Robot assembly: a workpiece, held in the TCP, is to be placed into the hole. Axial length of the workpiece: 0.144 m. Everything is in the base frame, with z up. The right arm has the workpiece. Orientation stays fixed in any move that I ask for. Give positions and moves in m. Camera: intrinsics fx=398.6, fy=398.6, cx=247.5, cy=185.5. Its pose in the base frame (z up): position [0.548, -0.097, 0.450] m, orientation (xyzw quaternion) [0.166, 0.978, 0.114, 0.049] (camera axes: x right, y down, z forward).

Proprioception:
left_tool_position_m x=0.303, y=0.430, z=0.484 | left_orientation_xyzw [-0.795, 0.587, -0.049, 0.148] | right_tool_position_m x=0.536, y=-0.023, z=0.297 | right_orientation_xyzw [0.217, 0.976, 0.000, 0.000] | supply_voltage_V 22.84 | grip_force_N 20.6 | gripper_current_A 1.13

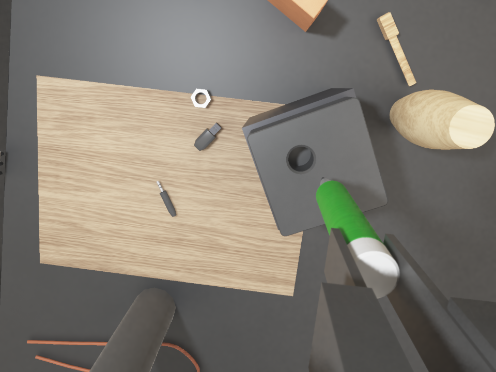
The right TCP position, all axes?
x=0.536, y=-0.023, z=0.297
